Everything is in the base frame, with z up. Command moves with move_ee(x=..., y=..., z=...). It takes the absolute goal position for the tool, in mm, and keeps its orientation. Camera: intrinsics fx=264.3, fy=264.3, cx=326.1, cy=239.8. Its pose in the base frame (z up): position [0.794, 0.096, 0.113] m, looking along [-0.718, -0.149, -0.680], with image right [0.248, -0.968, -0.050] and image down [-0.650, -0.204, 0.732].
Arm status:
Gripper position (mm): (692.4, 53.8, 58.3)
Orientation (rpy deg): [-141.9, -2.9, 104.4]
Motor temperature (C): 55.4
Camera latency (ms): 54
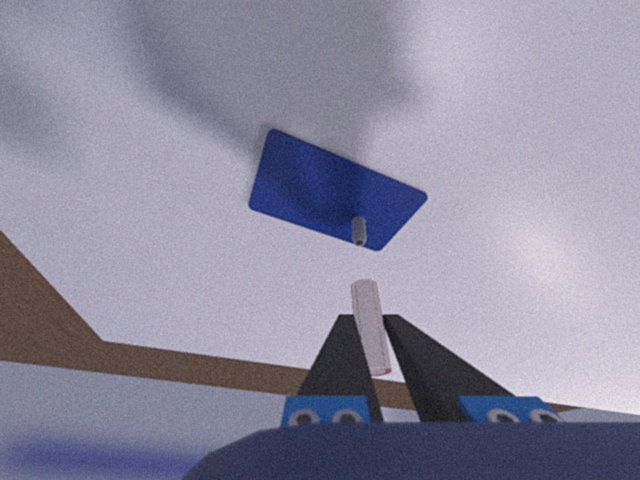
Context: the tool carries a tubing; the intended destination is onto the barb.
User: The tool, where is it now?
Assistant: (692.4, 53.8, 58.3)
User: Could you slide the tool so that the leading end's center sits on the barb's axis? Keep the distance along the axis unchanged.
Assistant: move_ee(x=696.8, y=56.7, z=58.3)
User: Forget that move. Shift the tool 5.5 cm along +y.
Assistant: move_ee(x=692.4, y=108.8, z=58.3)
